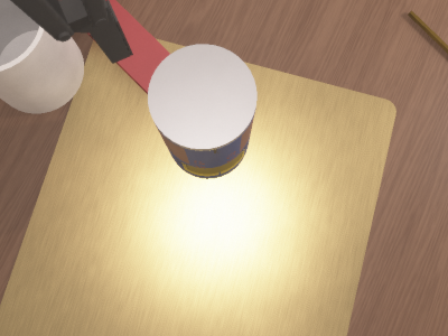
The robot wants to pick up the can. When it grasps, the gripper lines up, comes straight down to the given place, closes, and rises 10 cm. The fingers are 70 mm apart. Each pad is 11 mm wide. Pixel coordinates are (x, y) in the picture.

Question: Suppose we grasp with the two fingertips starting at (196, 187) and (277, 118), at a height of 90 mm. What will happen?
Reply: It slips out as the fingers close.
